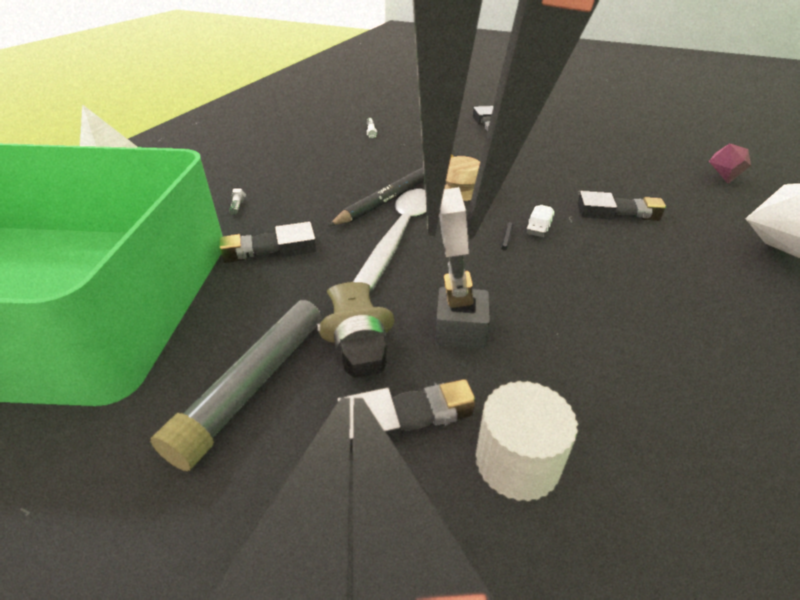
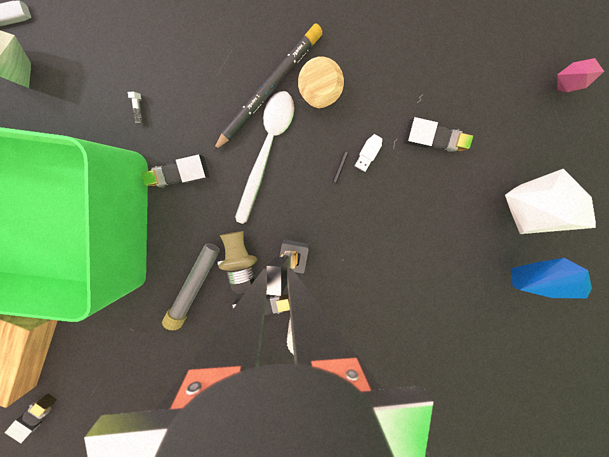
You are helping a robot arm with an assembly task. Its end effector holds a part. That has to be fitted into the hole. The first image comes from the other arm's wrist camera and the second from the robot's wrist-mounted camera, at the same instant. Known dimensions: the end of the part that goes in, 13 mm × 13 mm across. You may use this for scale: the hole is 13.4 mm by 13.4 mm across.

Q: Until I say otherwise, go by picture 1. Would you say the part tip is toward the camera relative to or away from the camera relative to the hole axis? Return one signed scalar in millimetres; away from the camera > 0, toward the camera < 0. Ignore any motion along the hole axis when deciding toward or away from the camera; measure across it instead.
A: 1.5

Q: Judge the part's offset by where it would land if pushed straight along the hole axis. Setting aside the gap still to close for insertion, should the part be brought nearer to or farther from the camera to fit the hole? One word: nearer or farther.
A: nearer
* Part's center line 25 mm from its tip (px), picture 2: x=284, y=265
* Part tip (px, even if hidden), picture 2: x=291, y=257
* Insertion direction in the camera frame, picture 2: [-0.01, -0.15, 0.99]
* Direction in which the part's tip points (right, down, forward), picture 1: [0.13, 0.76, 0.64]
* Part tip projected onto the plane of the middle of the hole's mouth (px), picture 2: x=291, y=256
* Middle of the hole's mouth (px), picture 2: x=293, y=258

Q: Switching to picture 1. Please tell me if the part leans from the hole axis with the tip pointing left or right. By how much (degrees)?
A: 8° right

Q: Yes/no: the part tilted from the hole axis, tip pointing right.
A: Yes
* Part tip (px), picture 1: x=459, y=298
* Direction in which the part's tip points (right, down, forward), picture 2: [0.14, -0.14, 0.98]
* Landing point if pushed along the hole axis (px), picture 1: x=459, y=302

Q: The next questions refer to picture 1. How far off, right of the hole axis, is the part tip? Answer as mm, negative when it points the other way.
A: -2.2

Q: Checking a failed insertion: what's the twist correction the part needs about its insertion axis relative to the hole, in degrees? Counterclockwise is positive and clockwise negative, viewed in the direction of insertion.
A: -9°
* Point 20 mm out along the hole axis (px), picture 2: x=291, y=265

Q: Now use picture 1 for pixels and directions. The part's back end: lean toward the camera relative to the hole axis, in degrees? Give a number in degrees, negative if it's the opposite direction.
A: 1

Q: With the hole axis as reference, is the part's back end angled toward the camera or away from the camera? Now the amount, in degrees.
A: 1° toward
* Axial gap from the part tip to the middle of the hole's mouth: 2.2 mm
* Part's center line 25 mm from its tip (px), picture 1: x=456, y=260
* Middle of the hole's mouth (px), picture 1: x=463, y=304

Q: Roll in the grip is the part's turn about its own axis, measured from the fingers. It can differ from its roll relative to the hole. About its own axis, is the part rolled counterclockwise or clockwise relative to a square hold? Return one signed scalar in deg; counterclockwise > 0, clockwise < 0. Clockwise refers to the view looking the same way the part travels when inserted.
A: 0
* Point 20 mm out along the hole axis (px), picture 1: x=466, y=274

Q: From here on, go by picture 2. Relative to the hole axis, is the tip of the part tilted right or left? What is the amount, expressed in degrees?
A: 8° right
